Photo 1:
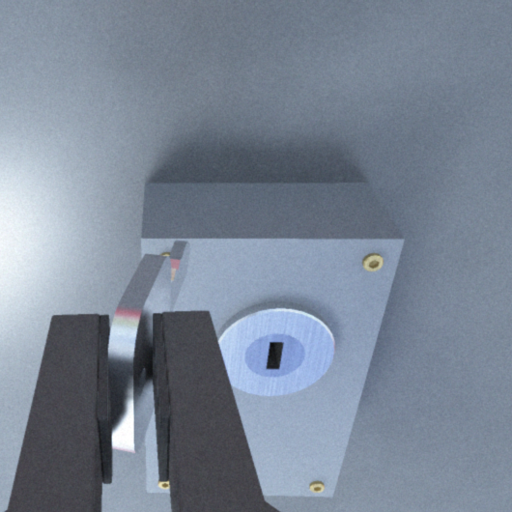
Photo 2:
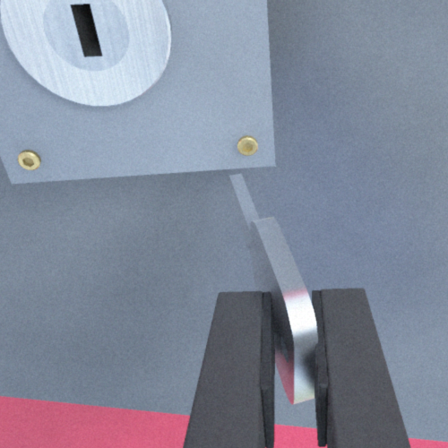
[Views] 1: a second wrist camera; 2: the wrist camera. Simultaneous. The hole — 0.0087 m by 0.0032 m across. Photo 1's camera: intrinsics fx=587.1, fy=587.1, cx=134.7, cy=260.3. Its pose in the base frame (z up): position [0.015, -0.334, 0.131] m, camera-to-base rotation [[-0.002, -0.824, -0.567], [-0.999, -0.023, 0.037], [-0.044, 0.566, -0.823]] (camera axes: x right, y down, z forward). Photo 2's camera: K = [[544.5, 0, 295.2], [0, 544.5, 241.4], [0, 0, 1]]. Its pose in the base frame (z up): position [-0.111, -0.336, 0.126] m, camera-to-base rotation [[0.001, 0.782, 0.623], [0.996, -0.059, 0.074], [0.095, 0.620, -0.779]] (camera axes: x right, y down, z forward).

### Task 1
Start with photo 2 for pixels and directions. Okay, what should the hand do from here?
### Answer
Swing the held object's tail end 13° left, pivoting on its tip. Move the held object 31 mm left and 22 mm toward the camera. Then push it straight in.
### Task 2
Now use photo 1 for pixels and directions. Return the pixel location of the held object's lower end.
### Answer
(184, 248)
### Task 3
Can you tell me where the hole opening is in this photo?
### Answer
(274, 355)
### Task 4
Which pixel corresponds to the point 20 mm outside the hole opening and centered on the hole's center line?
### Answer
(289, 423)
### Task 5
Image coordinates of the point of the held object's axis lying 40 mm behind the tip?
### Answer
(134, 369)
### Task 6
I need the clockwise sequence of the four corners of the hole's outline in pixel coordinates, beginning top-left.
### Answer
(269, 341), (283, 342), (279, 369), (265, 369)
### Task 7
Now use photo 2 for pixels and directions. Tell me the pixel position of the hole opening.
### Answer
(87, 31)
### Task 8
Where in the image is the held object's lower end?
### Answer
(233, 181)
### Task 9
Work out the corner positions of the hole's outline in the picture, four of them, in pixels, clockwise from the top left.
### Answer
(70, 4), (90, 3), (102, 56), (84, 57)
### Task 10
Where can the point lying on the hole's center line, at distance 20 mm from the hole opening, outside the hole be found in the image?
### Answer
(58, 76)
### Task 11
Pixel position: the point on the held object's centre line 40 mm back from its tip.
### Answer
(290, 334)
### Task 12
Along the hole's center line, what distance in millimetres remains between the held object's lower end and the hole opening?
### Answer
1 mm
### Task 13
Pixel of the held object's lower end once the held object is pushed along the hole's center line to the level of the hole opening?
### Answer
(233, 177)
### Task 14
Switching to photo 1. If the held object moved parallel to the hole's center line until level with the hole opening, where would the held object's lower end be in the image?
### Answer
(183, 244)
